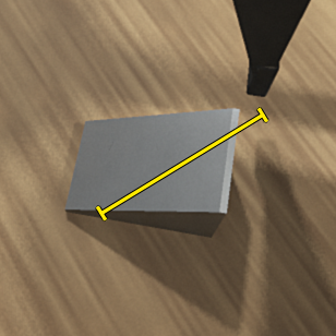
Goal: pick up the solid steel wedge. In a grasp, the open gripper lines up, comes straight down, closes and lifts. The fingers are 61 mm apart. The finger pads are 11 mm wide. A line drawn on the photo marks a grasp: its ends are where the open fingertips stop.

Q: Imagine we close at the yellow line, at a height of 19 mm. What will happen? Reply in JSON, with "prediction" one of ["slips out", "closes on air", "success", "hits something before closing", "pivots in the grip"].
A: {"prediction": "slips out"}
